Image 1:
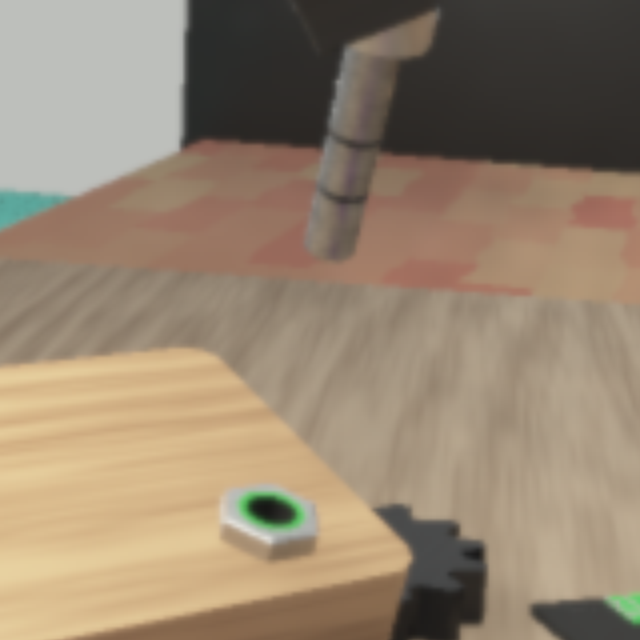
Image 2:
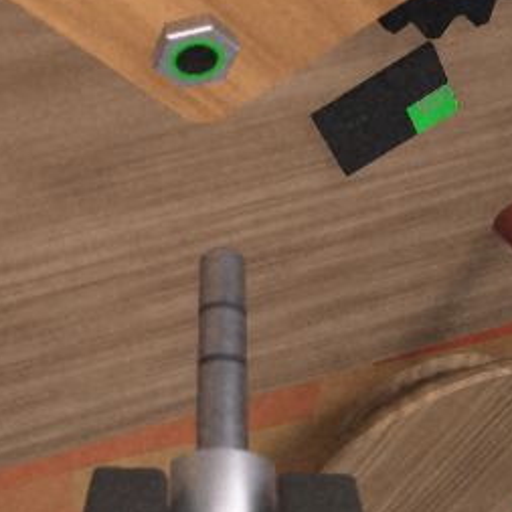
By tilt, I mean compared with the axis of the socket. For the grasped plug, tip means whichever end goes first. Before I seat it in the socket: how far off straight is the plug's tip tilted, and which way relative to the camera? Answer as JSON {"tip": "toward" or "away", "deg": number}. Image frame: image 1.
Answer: {"tip": "away", "deg": 7}

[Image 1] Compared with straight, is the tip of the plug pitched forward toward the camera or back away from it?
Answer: The tip is pitched back away from the camera.
